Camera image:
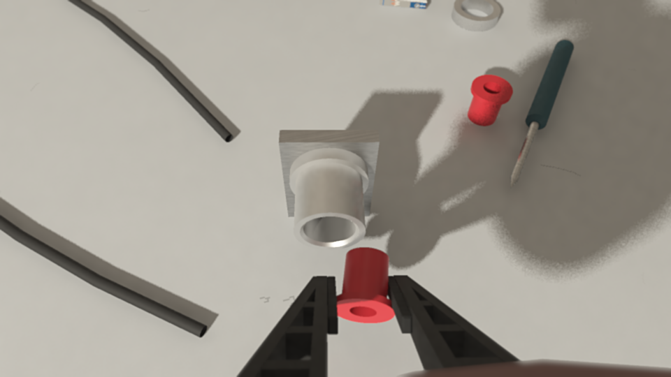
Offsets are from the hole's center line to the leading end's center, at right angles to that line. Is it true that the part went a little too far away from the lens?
Yes
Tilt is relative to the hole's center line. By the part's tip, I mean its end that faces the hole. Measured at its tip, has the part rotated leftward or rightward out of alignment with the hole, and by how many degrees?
Rightward, 7.5°
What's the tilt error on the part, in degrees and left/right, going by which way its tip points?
7.5° right
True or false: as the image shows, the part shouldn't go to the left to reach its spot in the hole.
False
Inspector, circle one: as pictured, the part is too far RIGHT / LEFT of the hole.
Right
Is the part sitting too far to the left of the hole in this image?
No
